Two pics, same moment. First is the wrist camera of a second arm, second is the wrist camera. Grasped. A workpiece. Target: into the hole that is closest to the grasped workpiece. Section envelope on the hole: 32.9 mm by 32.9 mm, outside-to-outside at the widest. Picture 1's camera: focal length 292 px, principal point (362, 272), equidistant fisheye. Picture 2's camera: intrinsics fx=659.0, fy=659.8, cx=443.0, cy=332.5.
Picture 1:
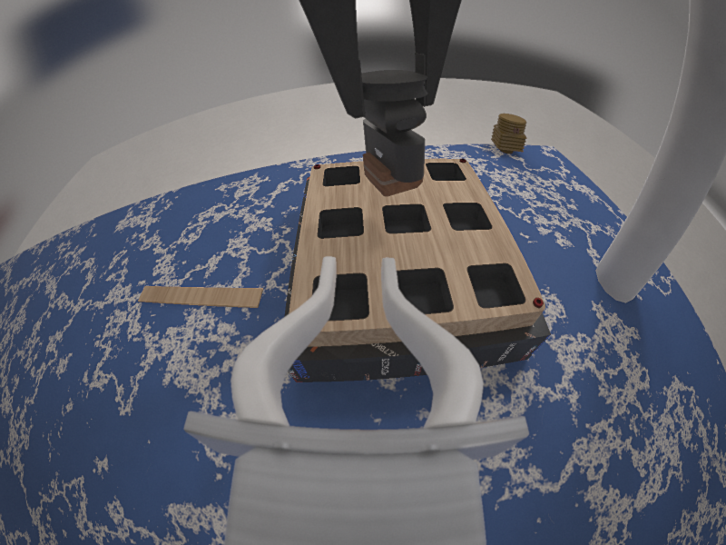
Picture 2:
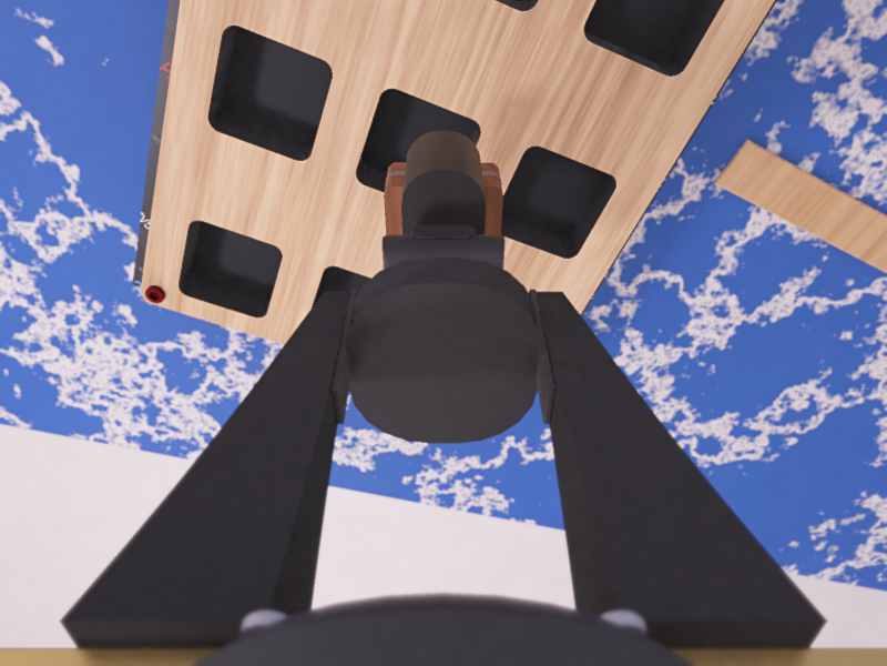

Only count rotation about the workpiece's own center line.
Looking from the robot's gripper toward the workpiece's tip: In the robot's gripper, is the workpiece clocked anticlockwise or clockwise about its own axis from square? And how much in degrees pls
0 degrees
